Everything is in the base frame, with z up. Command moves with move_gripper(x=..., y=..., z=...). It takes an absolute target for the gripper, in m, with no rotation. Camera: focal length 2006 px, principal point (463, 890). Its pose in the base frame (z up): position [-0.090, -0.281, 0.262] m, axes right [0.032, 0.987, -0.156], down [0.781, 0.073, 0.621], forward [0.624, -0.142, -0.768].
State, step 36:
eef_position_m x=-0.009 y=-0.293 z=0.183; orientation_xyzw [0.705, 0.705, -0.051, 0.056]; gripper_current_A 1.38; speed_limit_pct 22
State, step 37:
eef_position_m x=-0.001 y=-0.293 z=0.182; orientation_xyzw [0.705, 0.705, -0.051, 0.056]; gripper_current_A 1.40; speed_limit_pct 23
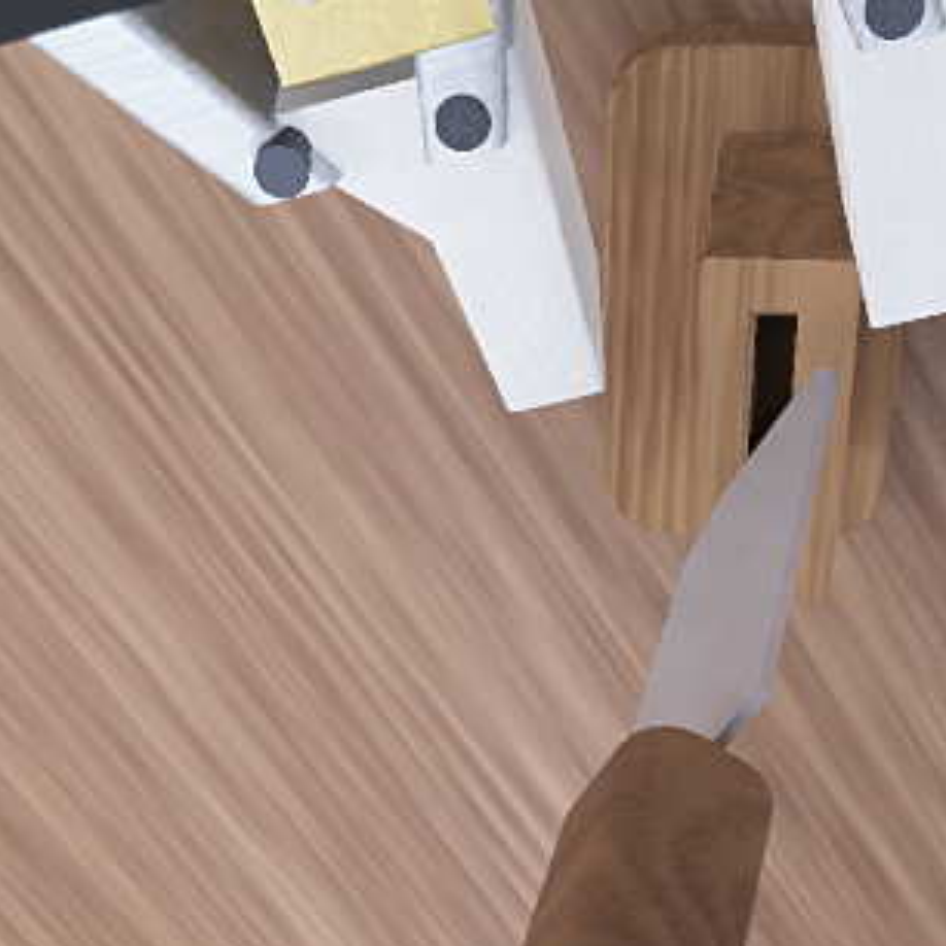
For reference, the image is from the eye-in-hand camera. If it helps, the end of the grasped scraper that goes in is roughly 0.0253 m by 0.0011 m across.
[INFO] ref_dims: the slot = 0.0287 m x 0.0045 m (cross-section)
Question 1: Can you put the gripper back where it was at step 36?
move_gripper(x=-0.009, y=-0.293, z=0.183)
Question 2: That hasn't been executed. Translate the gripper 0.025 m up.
move_gripper(x=-0.001, y=-0.293, z=0.207)
